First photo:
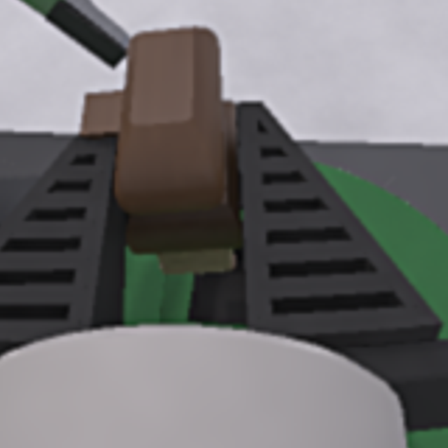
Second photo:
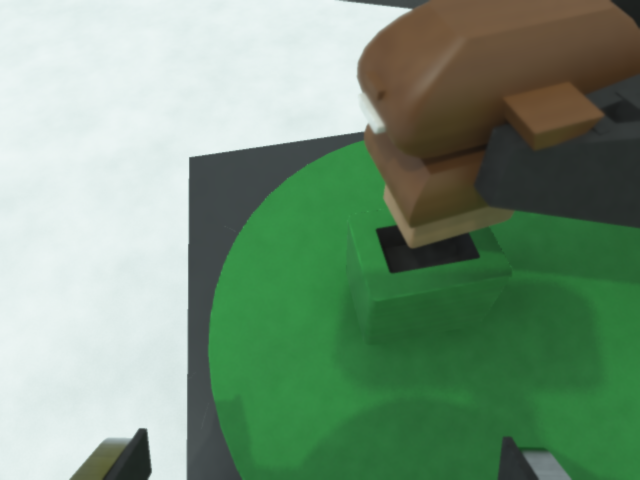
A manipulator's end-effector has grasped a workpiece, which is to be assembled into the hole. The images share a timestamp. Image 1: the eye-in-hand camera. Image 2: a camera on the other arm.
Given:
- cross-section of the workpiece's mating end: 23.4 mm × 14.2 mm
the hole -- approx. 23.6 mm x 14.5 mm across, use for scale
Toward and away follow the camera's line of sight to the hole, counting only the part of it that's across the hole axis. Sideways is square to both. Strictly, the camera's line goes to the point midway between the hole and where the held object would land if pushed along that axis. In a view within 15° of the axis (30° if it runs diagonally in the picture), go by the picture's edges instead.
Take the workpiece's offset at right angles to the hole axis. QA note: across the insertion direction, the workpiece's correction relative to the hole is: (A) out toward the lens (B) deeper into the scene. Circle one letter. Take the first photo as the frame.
A
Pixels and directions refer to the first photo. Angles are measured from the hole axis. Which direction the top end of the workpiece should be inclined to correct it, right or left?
It should be inclined to the right.
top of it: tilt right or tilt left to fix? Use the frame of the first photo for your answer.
right
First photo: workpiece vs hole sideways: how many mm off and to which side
4.0 mm, left
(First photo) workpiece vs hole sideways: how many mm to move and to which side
4.0 mm, right
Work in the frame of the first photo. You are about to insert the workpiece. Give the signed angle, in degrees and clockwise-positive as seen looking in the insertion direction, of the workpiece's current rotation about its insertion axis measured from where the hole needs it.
-7.4°
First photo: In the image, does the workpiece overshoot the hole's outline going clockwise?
No.
